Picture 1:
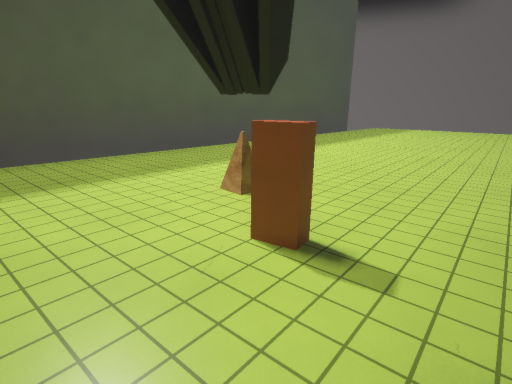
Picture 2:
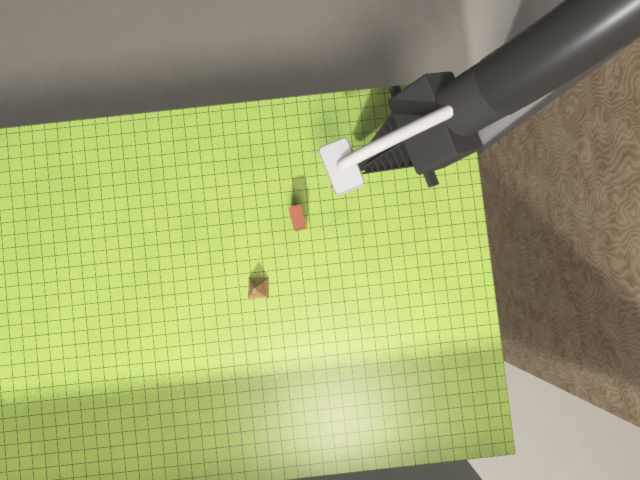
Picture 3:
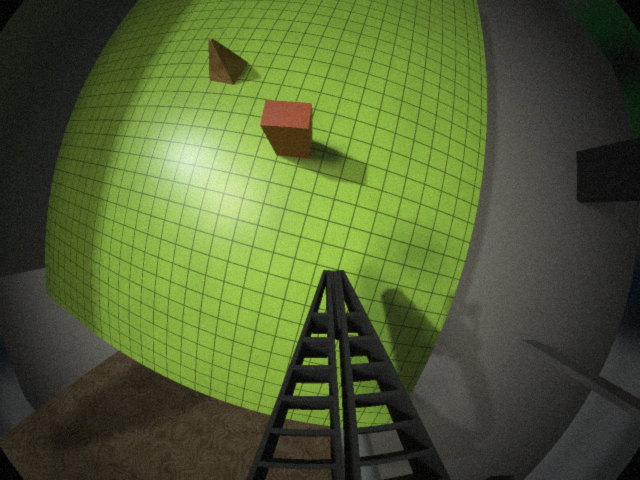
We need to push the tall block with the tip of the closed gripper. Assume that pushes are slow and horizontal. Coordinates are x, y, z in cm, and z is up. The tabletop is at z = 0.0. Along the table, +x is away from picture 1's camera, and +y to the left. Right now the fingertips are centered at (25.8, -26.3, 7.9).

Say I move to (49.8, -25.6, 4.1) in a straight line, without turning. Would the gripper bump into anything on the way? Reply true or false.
true
